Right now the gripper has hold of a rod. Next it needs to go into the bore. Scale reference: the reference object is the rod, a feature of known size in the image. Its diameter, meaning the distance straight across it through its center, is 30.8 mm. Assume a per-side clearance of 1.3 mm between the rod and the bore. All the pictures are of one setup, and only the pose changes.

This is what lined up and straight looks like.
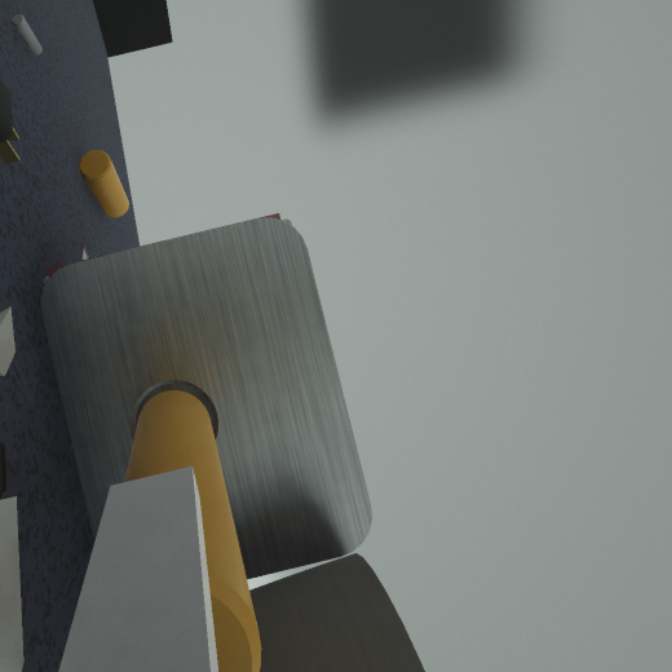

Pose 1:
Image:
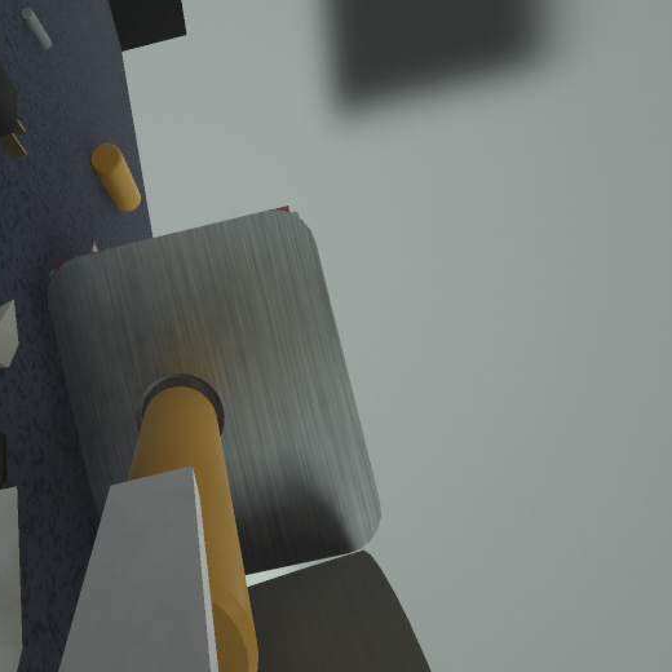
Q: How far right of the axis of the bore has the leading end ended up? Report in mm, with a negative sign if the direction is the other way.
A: +0.2
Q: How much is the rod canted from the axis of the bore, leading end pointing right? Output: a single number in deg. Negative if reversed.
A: 0

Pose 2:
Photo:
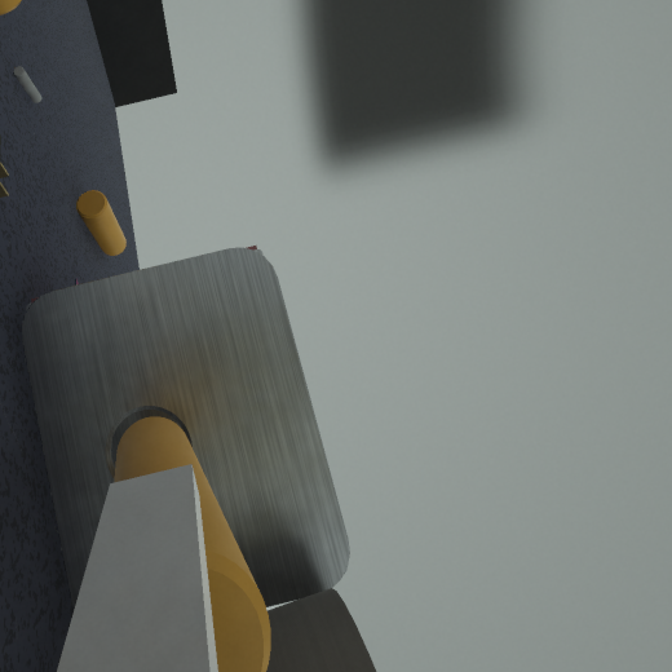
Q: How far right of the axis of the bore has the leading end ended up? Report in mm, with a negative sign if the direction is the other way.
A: +2.2
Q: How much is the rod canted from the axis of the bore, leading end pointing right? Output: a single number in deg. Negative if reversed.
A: -7

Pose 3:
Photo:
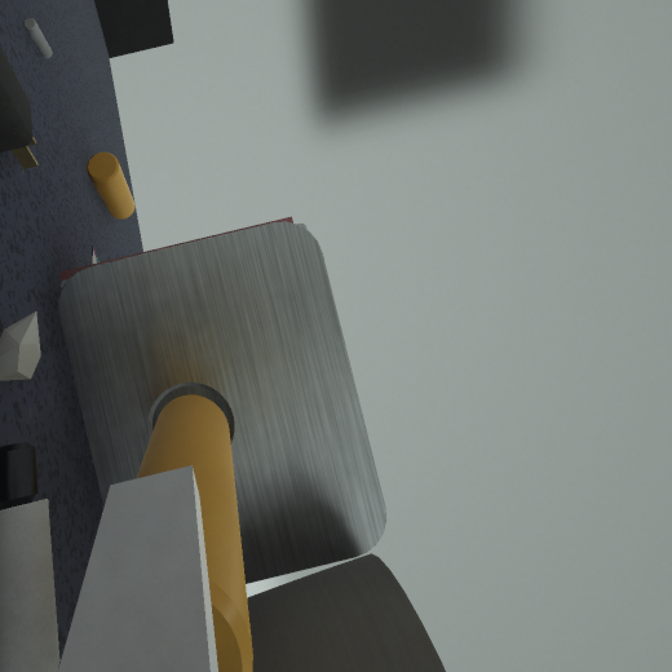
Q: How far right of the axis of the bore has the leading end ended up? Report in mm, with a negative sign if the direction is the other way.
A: +0.4
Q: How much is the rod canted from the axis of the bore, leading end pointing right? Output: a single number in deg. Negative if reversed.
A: +5

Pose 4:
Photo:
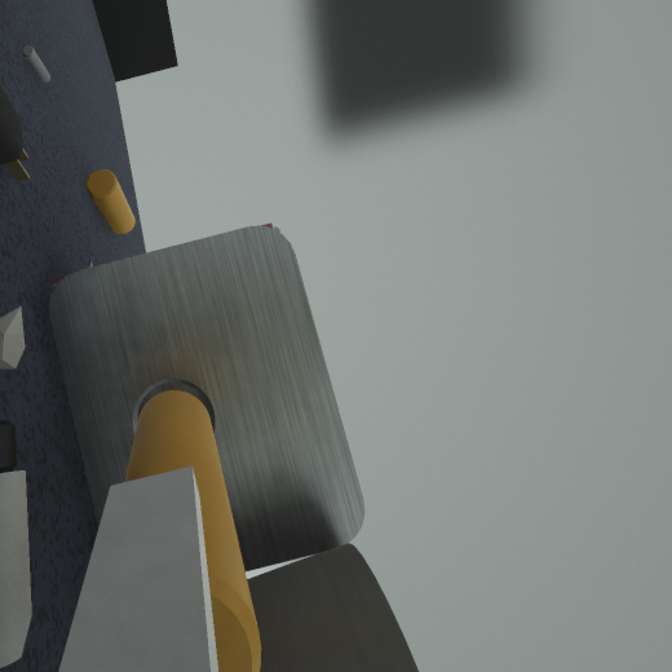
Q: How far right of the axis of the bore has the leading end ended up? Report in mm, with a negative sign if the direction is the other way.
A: +0.4
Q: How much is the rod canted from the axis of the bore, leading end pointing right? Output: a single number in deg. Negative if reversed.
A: -2

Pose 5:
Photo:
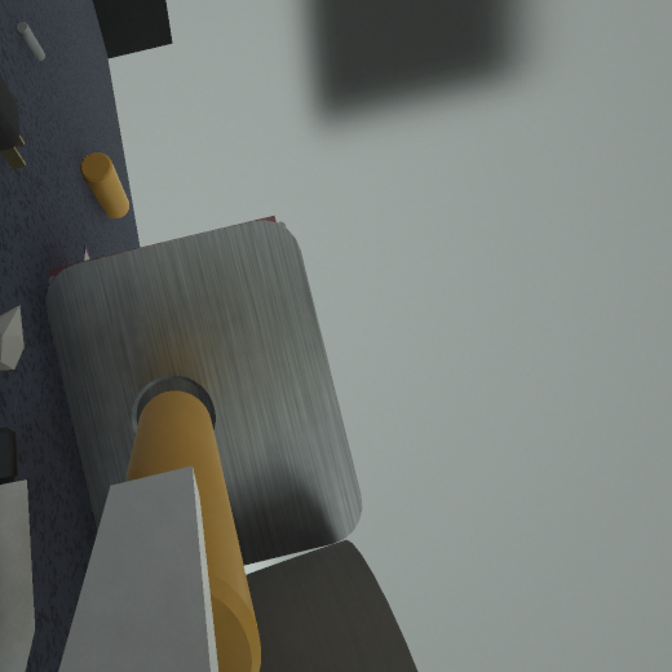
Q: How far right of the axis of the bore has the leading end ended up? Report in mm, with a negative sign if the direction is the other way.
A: +0.7
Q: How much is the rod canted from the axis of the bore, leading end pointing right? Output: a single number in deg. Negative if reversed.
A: 0

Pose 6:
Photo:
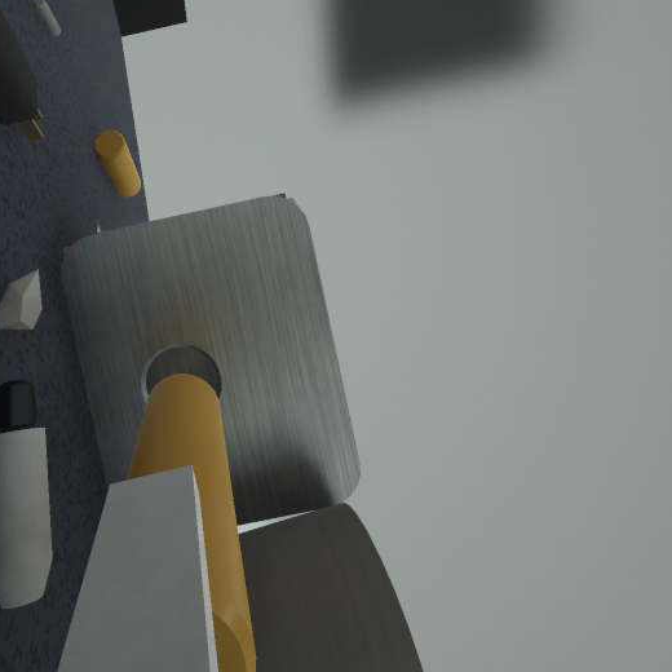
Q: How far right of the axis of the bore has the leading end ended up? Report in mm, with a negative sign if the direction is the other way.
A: +0.9
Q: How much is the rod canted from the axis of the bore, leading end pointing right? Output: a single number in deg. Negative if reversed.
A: +1

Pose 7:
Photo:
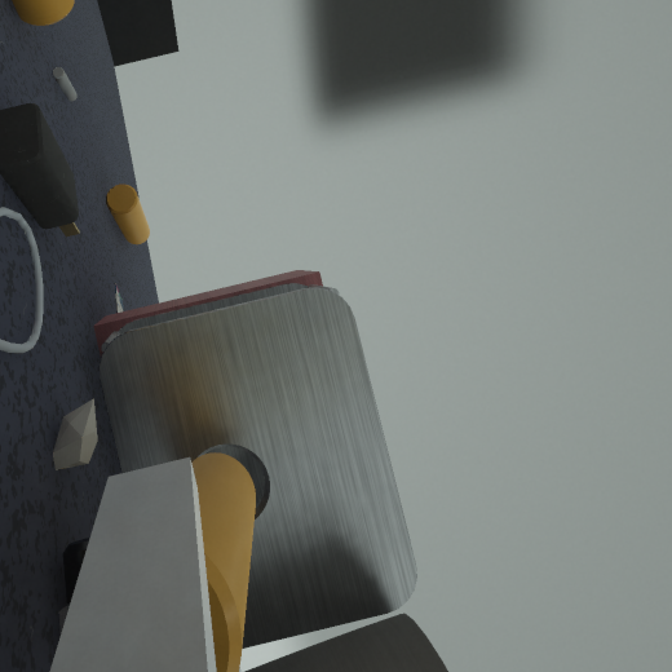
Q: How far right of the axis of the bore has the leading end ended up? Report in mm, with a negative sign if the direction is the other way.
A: -4.9
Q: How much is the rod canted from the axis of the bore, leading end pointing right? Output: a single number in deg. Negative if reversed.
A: +8
